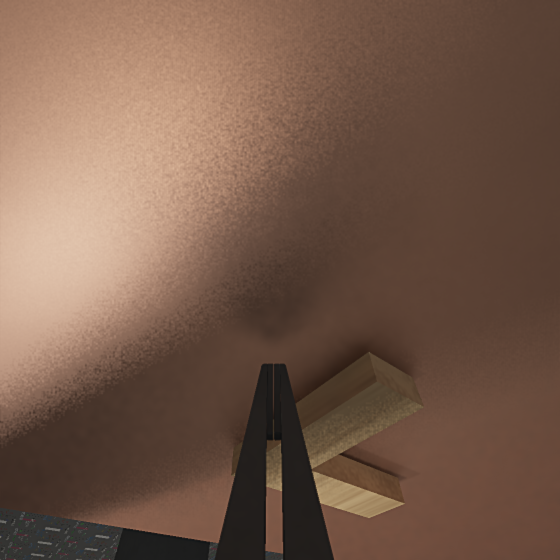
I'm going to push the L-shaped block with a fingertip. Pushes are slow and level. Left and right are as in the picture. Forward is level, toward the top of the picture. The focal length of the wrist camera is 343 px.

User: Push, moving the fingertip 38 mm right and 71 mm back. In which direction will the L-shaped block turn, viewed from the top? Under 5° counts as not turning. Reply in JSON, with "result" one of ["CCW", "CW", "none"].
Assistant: {"result": "CW"}

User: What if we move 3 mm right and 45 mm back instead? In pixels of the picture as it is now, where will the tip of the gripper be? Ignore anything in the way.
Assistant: [280, 427]
